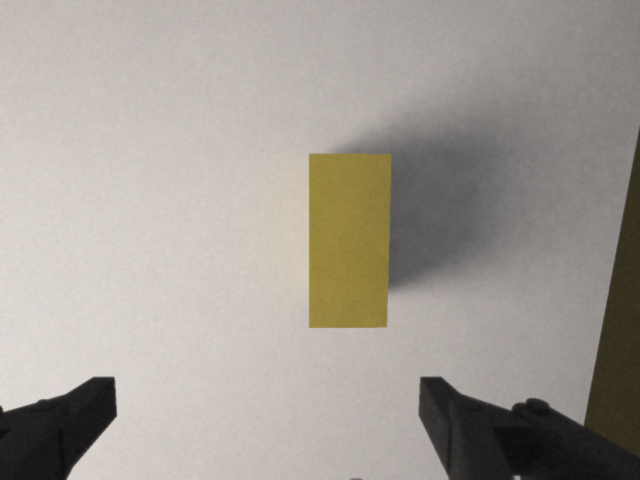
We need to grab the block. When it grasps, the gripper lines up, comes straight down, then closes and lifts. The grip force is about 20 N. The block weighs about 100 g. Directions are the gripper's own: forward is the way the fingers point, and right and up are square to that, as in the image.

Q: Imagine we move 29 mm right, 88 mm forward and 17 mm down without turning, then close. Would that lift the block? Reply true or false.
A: false

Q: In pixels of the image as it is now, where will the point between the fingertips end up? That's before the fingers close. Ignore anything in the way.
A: (348, 337)

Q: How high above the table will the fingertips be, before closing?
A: 26 mm

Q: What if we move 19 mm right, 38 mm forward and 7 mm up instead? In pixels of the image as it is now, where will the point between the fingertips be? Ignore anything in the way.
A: (333, 324)

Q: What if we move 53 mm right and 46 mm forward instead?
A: (424, 334)

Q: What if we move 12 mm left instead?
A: (222, 396)

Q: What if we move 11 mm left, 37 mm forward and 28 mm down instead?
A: (248, 418)

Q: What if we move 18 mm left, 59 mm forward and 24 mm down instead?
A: (239, 378)

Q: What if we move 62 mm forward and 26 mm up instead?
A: (284, 258)

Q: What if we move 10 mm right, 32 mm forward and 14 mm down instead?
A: (309, 386)

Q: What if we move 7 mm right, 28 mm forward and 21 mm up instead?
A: (300, 291)
